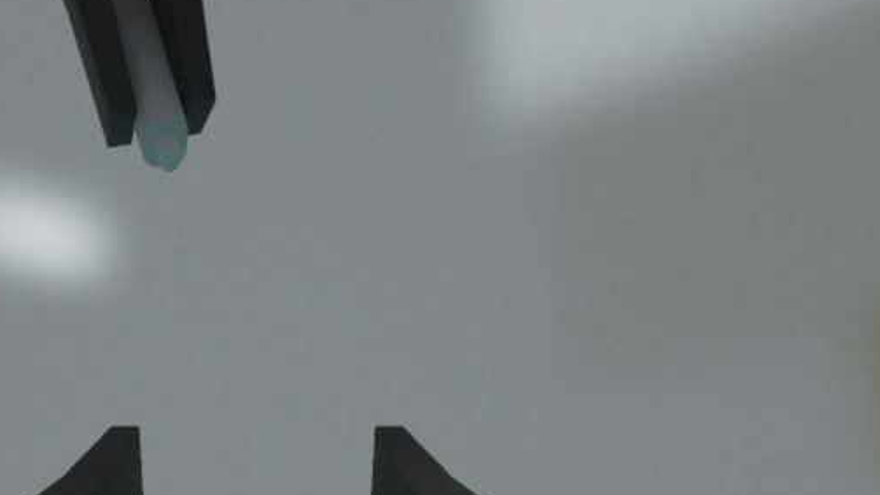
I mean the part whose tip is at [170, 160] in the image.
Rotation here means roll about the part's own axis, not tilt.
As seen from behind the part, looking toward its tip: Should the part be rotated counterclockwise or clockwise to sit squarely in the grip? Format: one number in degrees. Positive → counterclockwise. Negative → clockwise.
-7
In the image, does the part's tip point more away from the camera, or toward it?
Toward
